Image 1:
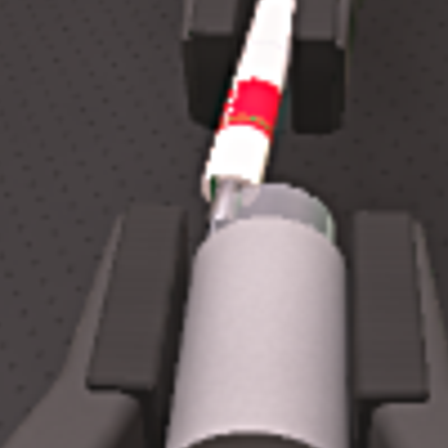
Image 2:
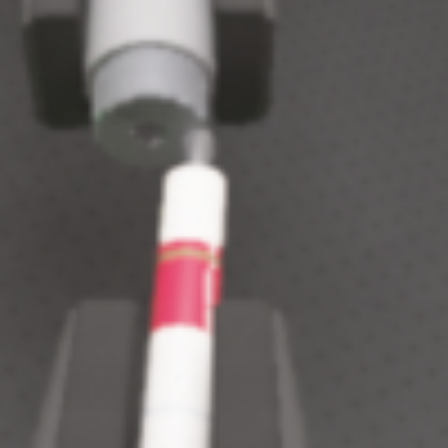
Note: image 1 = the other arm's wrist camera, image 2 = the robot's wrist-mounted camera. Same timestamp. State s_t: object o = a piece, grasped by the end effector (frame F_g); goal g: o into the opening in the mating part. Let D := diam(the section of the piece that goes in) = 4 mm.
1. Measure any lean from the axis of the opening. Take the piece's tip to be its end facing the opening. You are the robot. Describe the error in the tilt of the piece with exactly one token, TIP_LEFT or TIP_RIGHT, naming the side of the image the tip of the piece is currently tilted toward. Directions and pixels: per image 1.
TIP_LEFT
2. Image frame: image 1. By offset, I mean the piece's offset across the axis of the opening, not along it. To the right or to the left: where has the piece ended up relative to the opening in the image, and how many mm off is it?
To the left, 6.8 mm
